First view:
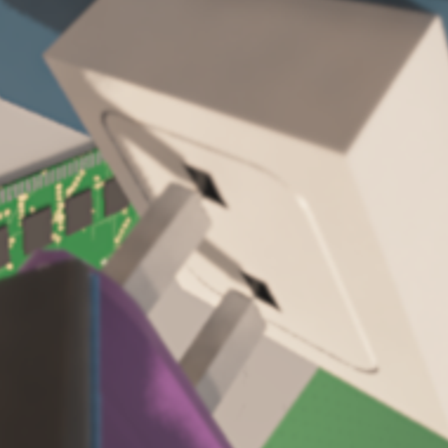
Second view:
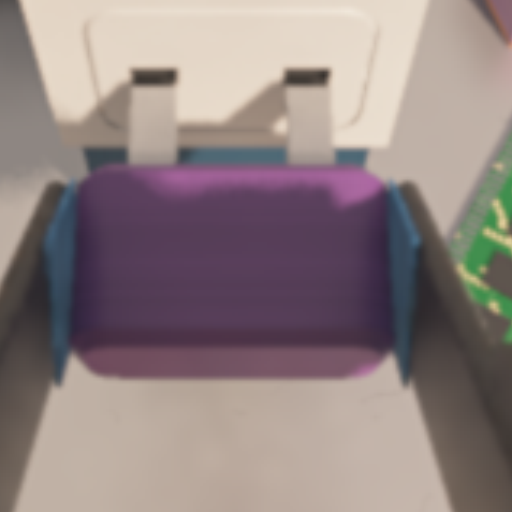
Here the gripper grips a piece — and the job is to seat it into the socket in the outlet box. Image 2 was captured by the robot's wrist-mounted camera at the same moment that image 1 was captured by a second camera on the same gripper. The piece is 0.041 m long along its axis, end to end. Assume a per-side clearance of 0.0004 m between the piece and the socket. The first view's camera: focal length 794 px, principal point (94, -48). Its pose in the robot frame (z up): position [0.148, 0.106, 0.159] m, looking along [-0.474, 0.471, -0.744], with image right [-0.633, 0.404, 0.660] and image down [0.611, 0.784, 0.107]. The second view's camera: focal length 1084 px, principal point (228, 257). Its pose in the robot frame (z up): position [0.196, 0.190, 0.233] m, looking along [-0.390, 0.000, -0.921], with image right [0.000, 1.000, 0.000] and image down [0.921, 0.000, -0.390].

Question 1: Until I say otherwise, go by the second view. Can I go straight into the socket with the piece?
Yes. It's lined up and straight, so slide it straight in.
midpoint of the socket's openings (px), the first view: (234, 240)
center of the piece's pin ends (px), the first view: (223, 255)
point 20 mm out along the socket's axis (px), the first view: (140, 375)
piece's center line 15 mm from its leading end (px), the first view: (152, 355)
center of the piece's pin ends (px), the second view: (231, 91)
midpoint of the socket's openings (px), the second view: (230, 76)
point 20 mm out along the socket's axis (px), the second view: (230, 201)
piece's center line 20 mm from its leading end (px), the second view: (231, 217)
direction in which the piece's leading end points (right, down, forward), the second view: [0.00, -0.92, 0.39]
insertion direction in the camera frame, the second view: [0.00, -0.92, 0.39]
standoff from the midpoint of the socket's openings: 2.4 mm
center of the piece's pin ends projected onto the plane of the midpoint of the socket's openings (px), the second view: (231, 77)
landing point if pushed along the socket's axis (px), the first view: (233, 240)
